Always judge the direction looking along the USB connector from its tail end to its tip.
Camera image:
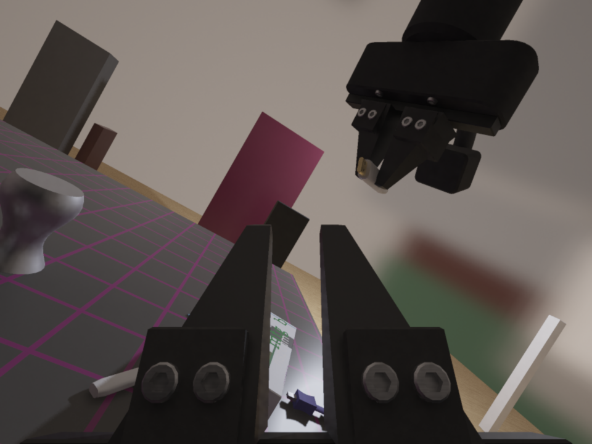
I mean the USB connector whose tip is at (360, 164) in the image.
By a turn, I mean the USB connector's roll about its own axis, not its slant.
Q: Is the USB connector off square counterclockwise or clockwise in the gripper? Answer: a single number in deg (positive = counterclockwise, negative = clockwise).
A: -20

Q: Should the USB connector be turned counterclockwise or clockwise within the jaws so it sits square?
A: Counterclockwise
